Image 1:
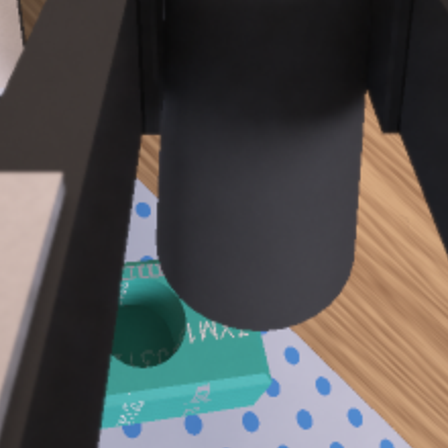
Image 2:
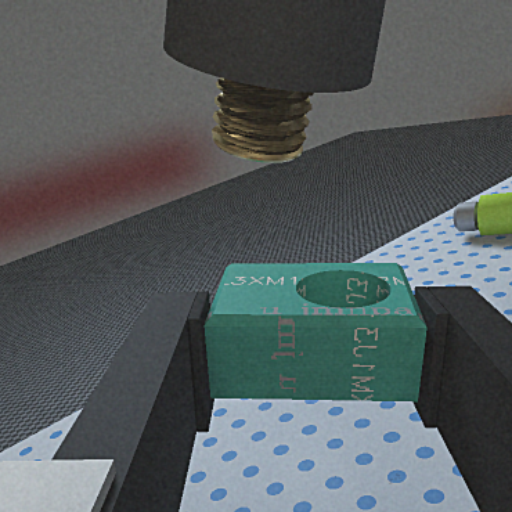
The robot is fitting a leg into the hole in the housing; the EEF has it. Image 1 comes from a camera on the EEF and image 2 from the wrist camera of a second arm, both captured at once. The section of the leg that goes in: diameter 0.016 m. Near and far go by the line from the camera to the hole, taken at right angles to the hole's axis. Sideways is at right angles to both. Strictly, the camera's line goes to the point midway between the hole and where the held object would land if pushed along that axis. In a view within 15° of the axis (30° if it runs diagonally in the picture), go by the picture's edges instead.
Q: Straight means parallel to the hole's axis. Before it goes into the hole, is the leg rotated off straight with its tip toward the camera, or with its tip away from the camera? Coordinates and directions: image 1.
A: It's rotated with its tip toward the camera.
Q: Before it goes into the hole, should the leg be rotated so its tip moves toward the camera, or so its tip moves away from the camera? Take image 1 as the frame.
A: It should be rotated so its tip moves away from the camera.
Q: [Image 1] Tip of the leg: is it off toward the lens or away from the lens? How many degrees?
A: Toward the lens, 1.5°
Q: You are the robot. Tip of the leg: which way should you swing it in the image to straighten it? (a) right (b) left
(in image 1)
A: b
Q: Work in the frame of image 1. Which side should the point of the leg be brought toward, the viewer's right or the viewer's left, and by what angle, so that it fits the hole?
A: The viewer's left, 14.5°
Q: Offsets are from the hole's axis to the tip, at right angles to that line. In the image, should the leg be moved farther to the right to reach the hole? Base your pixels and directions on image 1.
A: No
